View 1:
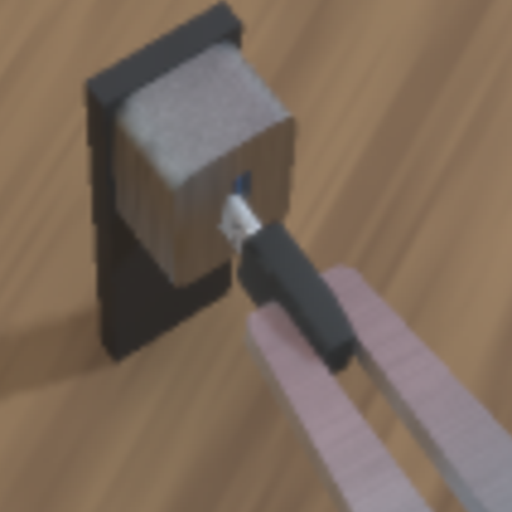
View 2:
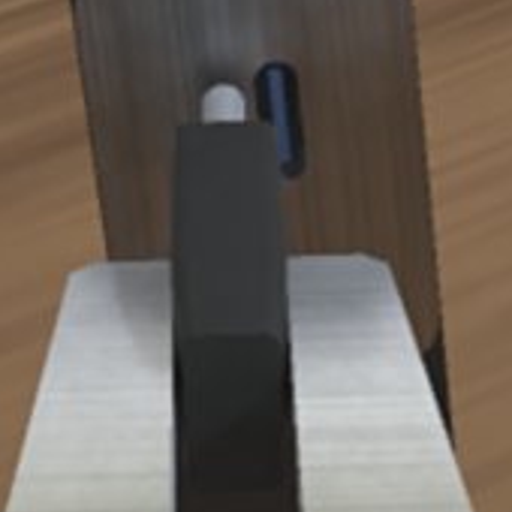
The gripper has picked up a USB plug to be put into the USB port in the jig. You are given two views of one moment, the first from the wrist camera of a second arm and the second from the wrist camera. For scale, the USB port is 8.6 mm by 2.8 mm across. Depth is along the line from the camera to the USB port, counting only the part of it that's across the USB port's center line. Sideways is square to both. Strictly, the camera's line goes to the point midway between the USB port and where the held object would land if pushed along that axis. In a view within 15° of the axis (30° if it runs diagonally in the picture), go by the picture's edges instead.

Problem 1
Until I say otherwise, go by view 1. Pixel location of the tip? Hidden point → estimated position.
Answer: (229,210)
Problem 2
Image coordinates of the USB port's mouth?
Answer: (242,188)
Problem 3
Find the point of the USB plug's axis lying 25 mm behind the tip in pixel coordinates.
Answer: (330,349)
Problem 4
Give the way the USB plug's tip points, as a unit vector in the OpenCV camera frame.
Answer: [-0.53, -0.74, 0.41]
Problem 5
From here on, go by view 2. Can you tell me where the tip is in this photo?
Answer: (224,142)
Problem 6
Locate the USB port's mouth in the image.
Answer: (280,122)
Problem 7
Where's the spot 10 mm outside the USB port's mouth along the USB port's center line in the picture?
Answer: (292,207)
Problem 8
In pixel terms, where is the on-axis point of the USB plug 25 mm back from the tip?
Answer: (233,393)
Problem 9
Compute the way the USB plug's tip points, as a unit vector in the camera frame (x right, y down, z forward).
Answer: [0.00, -0.34, 0.94]
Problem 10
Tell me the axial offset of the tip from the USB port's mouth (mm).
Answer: 1.8 mm
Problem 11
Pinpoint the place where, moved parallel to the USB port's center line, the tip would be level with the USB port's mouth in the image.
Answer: (223,127)
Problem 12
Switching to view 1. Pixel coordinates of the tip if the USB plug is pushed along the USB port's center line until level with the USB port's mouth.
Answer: (221,201)
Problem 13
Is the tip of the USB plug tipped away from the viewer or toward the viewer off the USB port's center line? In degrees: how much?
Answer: 0°
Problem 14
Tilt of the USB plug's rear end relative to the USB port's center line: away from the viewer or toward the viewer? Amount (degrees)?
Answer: 0°
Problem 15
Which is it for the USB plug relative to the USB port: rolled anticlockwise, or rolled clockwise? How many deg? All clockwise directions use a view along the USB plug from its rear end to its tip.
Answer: clockwise, 5°
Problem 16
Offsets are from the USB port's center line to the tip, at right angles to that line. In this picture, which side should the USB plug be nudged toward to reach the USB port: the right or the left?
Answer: It should be nudged toward the right.
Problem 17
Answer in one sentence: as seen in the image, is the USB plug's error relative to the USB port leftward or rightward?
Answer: Its error is leftward.
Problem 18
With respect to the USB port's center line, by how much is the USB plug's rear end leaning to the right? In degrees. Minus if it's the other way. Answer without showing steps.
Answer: -2
